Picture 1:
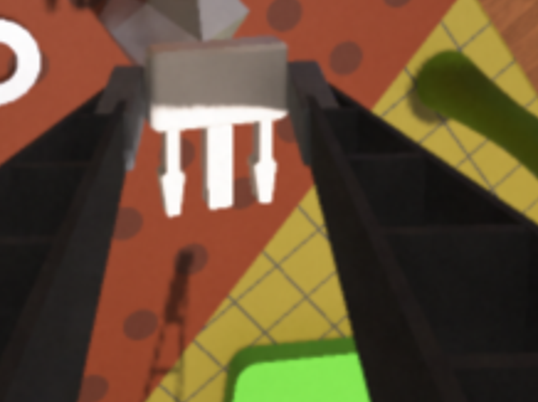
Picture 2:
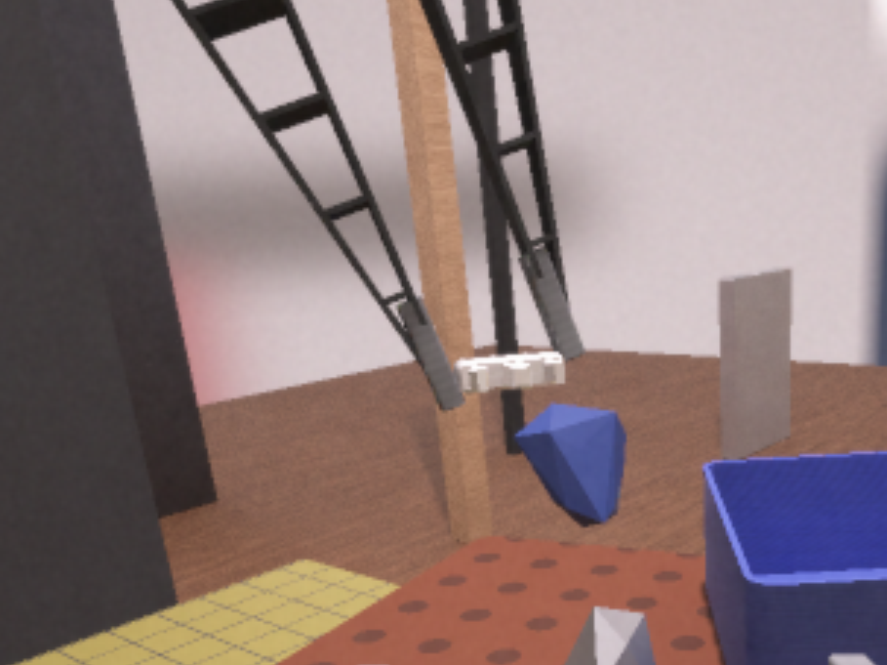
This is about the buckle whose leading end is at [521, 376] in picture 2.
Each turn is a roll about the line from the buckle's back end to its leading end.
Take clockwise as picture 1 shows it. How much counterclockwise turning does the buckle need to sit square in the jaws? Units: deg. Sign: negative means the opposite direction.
-16.4

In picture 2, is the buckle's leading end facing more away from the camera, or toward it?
Toward

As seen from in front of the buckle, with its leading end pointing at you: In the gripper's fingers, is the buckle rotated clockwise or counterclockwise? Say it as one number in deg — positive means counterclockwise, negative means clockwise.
-16.4
